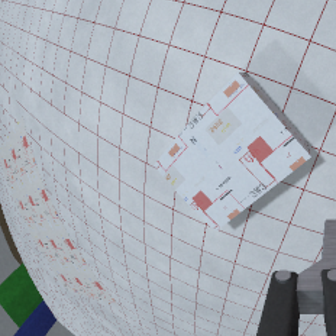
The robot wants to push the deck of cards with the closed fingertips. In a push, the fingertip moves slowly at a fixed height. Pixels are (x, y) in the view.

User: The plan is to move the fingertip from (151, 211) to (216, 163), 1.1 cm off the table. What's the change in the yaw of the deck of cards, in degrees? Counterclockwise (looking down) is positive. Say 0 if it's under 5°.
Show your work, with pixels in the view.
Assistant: In the view, it goes mostly right.
The center of mass is at (227, 157).
The push's line passes through the center of mass.
Pushing right, through the center of mass, slides it with almost no turn.
Answer: 0
